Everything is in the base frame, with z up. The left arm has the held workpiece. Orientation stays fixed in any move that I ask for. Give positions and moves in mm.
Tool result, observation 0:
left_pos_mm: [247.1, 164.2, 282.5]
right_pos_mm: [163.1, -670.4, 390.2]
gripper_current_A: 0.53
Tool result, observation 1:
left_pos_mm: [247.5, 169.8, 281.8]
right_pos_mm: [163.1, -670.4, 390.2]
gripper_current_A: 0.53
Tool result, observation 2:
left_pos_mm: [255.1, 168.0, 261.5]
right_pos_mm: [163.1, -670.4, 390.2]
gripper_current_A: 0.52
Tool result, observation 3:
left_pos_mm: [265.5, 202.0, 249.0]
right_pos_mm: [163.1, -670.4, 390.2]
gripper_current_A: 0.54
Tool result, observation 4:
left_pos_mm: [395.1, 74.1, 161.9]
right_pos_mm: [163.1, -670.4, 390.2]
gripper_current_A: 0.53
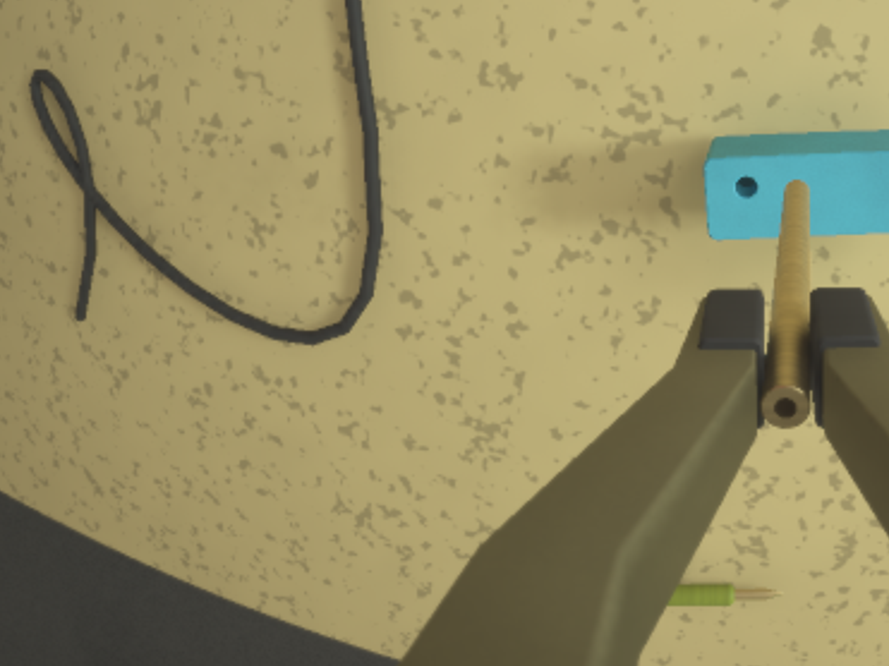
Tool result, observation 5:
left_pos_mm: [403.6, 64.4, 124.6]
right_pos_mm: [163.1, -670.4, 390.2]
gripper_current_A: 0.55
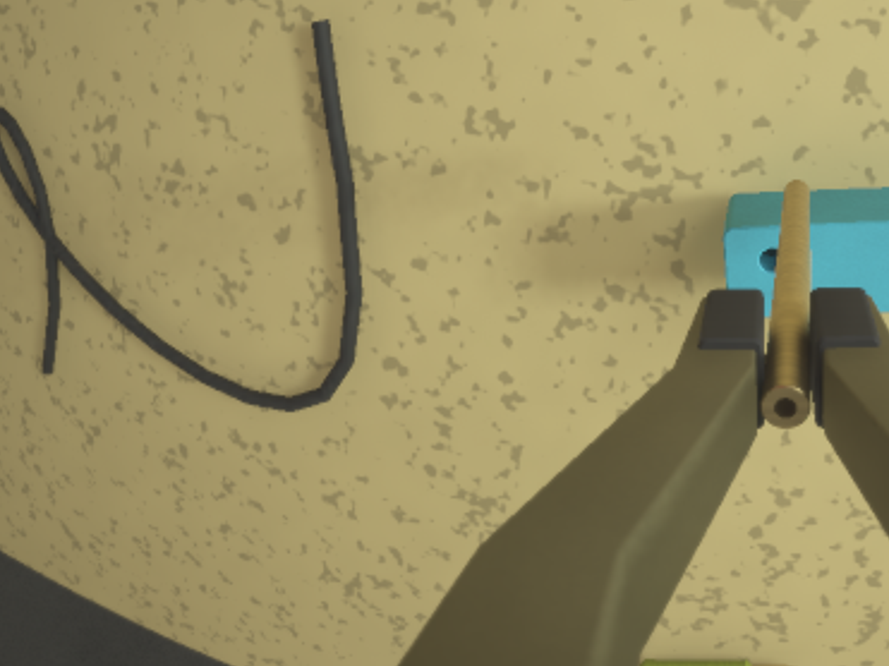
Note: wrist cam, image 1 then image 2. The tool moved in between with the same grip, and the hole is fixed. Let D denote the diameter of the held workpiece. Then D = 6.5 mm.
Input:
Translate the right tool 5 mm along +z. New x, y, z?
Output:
[163.1, -670.4, 395.2]

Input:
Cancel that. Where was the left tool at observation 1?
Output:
[247.5, 169.8, 281.8]
